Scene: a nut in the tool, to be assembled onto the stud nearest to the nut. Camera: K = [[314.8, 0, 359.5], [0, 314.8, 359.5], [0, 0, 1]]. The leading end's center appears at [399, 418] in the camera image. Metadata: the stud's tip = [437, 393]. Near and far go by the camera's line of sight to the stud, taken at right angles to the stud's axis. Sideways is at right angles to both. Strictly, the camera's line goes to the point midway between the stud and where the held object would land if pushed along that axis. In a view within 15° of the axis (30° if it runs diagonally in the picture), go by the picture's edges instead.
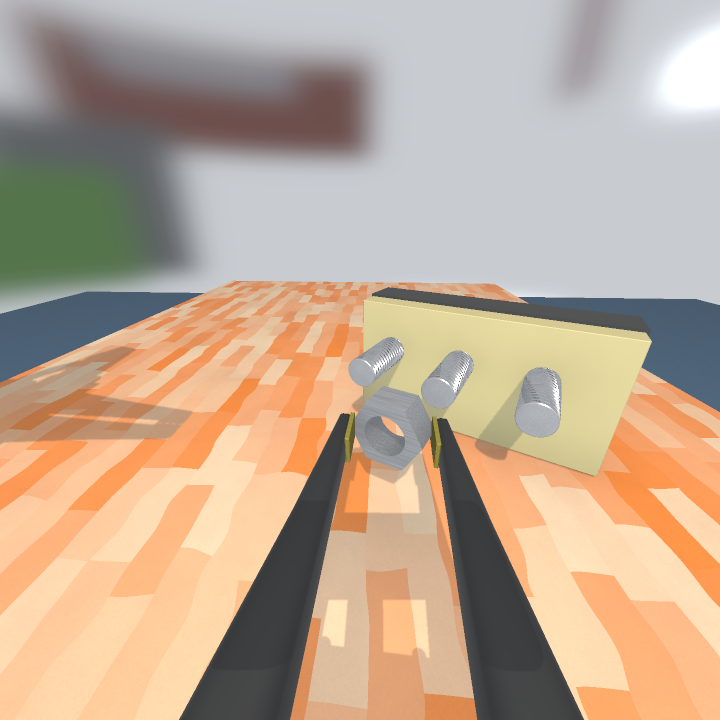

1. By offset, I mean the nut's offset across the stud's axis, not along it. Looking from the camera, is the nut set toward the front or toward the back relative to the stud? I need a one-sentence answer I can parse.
It is set toward the back.
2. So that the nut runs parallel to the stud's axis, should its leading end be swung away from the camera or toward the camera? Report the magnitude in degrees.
toward, 1°
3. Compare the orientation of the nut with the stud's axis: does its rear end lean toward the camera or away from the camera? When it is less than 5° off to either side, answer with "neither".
neither
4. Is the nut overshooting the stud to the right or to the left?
left
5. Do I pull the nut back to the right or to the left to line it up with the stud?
right
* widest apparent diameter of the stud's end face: 34 px
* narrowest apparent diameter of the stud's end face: 27 px
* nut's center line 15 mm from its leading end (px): [386, 434]
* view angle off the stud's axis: 33°
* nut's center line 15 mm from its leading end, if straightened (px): [385, 434]
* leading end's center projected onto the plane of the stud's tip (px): [420, 392]
